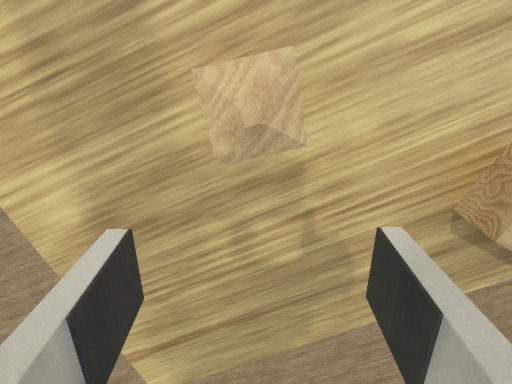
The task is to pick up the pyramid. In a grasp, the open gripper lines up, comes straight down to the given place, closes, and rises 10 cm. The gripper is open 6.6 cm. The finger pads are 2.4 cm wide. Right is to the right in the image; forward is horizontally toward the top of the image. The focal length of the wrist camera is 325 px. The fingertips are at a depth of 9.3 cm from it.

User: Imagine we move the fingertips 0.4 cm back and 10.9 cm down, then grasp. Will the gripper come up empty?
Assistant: Yes

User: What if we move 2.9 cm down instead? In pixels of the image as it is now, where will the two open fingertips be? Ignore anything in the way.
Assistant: (164, 217) and (344, 216)

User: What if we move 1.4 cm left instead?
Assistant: (88, 265) and (321, 263)
